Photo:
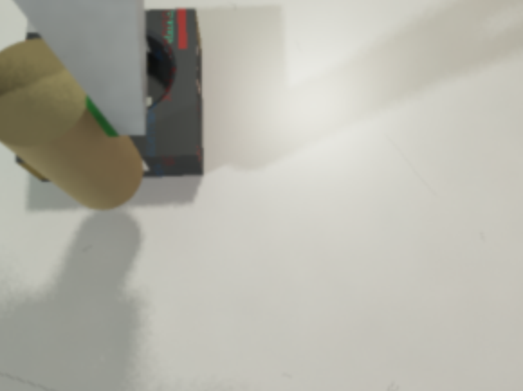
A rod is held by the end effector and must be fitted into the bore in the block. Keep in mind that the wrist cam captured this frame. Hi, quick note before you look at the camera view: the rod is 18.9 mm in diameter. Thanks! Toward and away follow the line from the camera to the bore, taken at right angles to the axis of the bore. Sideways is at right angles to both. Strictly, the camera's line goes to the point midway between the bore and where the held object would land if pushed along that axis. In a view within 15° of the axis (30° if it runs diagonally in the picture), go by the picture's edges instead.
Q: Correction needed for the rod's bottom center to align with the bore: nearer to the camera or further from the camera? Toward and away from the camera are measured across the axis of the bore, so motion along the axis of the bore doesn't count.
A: Further
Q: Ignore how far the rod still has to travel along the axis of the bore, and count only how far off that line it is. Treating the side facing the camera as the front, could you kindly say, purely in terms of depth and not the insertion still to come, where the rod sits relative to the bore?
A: In front of it
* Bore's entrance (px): [128, 69]
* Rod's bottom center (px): [104, 172]
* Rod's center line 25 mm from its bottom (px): [78, 142]
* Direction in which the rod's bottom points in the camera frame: [-0.01, 0.33, 0.94]
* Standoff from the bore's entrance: 8.3 mm
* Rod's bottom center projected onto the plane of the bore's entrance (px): [111, 179]
